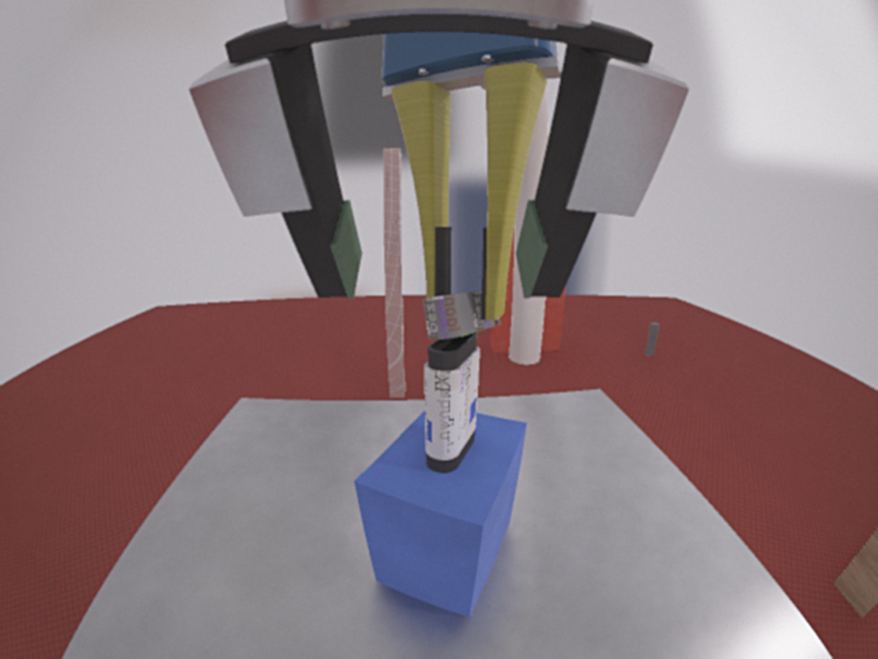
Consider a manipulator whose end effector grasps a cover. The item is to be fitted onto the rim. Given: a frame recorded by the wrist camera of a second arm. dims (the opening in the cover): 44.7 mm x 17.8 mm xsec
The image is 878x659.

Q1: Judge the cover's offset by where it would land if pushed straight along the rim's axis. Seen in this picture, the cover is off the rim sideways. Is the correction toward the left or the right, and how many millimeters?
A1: Toward the left, 7 mm
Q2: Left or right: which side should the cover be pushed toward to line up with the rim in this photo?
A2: left
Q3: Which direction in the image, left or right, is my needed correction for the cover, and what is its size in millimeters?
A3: Left, 7 mm
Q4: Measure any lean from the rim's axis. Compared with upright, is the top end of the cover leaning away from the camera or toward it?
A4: away
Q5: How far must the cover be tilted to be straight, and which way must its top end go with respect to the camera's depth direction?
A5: 12 degrees, top end toward the camera
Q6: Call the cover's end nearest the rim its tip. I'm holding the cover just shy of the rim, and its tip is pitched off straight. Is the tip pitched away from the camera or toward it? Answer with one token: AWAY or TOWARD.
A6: TOWARD
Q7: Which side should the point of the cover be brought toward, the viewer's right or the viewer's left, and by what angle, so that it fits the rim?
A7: The viewer's left, 9°
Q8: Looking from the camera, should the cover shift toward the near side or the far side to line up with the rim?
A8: Far side
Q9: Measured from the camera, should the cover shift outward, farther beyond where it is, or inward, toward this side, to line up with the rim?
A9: Outward
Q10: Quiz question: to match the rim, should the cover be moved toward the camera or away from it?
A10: Away from it
